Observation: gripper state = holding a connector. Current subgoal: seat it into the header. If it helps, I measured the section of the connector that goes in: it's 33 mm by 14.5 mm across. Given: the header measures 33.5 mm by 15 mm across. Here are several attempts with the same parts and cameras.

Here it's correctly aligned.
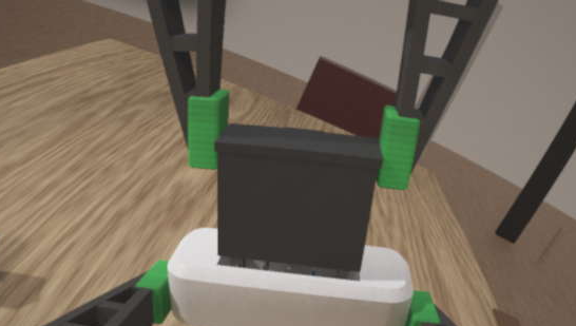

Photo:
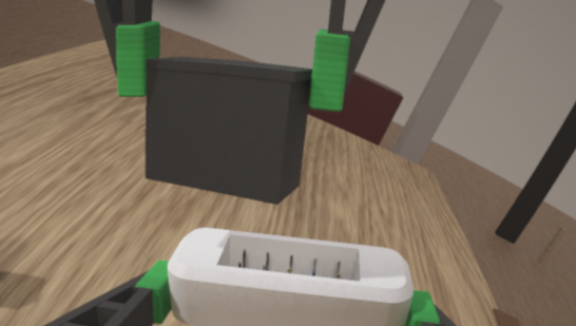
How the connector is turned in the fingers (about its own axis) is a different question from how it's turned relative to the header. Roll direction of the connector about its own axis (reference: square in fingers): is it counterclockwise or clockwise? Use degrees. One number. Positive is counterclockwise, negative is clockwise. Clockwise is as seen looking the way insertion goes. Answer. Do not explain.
-13
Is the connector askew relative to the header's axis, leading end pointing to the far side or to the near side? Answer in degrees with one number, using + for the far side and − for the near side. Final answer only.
-5
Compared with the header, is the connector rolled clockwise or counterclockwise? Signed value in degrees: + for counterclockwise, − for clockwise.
-13
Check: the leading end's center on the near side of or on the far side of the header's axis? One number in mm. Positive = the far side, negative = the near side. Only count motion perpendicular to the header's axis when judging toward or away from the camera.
3.0
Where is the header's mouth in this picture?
(290, 256)
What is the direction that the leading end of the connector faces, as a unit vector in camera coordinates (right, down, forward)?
[-0.12, 0.89, 0.43]
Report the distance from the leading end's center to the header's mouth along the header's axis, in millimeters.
17.4 mm

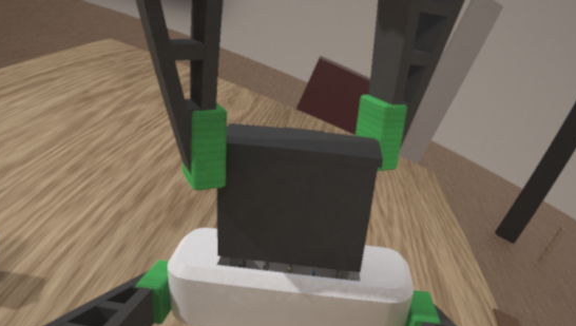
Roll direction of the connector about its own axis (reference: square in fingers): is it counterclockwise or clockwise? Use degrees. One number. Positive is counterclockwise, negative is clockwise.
-31
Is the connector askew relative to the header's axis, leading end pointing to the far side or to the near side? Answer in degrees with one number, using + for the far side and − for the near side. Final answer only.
0
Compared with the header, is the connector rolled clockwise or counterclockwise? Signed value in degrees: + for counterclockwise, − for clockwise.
0
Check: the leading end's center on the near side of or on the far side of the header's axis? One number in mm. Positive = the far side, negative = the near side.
-0.2
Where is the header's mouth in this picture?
(290, 256)
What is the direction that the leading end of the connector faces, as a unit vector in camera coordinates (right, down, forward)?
[-0.10, 0.86, 0.51]
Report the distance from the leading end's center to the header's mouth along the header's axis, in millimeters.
2.2 mm

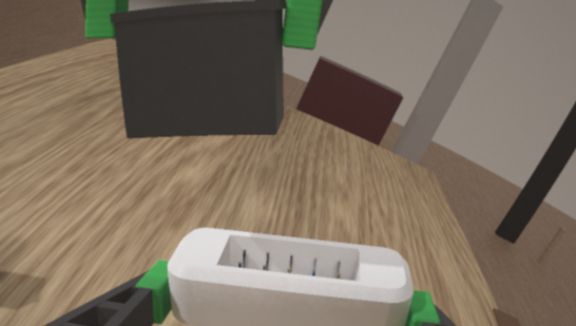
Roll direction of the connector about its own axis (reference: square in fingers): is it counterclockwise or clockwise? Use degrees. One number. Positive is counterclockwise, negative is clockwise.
-7
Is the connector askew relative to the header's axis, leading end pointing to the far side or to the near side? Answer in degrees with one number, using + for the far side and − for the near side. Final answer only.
-1
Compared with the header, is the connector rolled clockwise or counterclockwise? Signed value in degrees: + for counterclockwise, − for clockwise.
1
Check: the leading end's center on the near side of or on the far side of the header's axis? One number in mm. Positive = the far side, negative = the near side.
4.9
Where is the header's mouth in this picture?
(290, 256)
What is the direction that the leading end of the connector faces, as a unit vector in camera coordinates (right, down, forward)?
[-0.01, 0.86, 0.51]
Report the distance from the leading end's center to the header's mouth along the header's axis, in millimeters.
30.1 mm

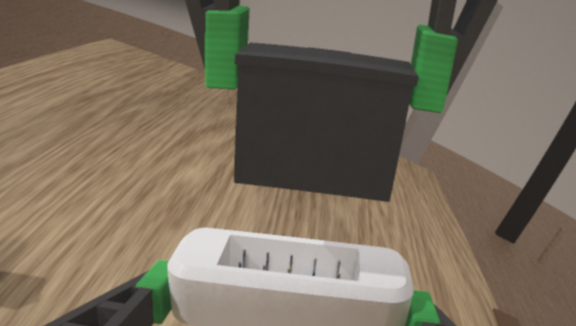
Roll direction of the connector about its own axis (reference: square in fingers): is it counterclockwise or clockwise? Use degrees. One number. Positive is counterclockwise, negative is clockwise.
0
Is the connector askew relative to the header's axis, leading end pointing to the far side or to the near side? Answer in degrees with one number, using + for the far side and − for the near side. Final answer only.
4
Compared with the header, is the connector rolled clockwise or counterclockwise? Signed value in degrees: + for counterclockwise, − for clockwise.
0
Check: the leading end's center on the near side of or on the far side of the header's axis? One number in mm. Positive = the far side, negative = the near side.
-0.4
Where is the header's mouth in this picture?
(290, 256)
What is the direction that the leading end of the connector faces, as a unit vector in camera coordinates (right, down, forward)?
[-0.11, 0.82, 0.56]
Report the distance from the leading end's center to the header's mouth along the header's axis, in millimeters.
21.0 mm

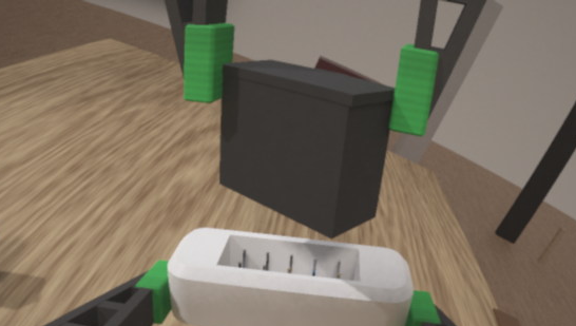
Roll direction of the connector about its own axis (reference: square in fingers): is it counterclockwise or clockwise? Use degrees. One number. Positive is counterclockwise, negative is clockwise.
-26
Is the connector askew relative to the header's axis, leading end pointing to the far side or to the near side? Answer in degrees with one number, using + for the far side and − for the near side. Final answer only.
0
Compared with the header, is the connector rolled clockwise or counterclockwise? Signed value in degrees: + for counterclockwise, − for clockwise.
-38
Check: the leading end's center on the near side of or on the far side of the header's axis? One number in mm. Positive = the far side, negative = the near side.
-5.2
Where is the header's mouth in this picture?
(290, 256)
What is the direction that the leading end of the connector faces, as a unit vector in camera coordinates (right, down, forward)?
[-0.10, 0.85, 0.51]
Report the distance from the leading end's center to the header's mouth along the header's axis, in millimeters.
17.3 mm

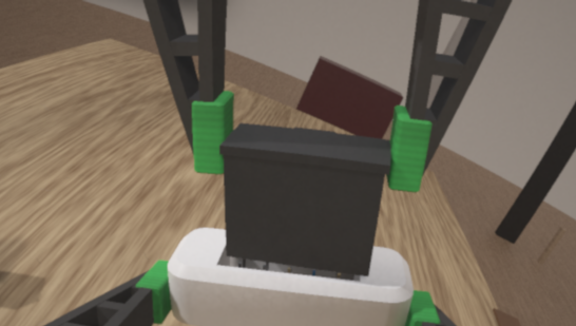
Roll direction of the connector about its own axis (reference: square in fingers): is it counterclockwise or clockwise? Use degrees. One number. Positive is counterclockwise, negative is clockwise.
-5
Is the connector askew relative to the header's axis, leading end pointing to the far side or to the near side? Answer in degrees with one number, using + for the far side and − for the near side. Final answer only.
3
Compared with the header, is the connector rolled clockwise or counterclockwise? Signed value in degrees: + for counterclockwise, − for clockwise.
-5
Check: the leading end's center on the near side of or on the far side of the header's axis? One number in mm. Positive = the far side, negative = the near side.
-0.7
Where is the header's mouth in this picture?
(290, 256)
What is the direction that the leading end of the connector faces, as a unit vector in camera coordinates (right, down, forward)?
[-0.08, 0.83, 0.56]
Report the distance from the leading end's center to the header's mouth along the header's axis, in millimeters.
2.5 mm

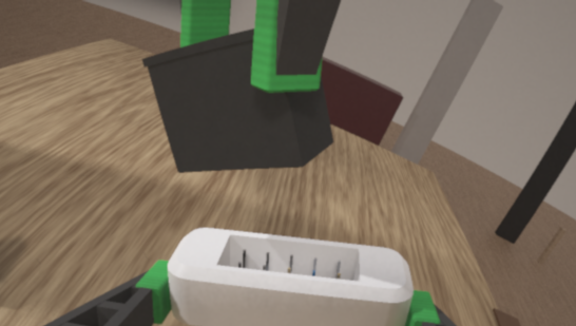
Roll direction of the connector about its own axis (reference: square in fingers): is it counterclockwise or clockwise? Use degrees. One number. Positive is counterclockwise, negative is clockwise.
32
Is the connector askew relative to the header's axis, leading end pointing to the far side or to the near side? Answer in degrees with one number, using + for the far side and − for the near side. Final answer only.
-3
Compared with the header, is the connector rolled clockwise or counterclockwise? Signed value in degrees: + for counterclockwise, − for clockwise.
-23
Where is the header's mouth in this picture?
(290, 256)
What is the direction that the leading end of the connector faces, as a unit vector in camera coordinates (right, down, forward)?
[0.19, 0.86, 0.48]
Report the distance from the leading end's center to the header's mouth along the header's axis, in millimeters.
24.4 mm
